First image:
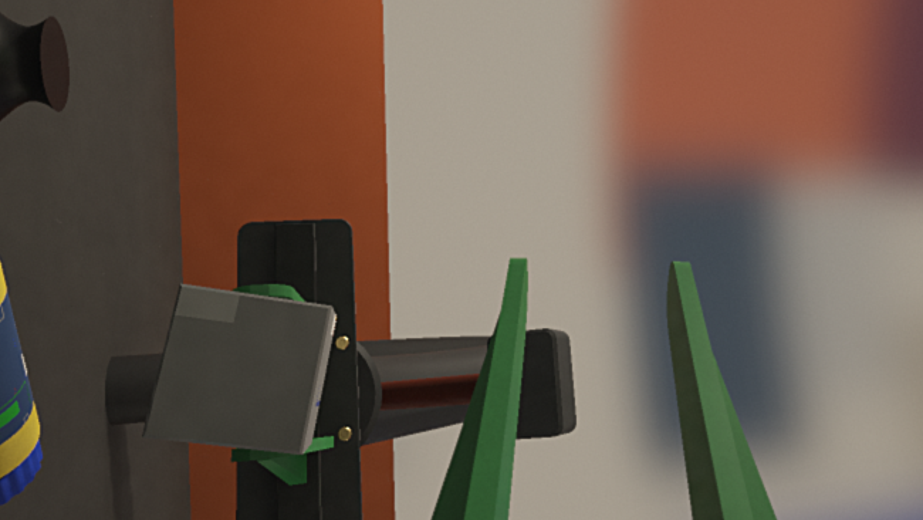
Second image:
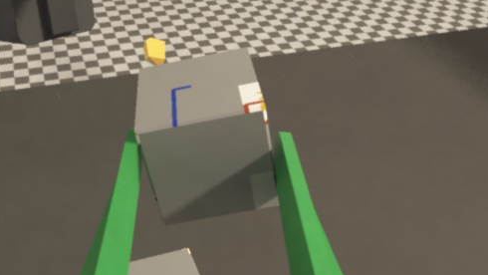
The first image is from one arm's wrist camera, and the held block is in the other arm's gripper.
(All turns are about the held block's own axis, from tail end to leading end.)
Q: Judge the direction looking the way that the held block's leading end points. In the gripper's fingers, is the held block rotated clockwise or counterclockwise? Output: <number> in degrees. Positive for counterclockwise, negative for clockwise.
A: +13
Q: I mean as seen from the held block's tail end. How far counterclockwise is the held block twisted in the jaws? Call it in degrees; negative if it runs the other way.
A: +13
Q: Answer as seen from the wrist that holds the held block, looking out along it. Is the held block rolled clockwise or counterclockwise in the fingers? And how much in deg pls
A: Counterclockwise, 13°
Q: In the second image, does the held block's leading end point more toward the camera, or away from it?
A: Away
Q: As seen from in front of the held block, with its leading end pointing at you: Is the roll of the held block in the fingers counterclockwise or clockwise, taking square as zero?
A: Clockwise
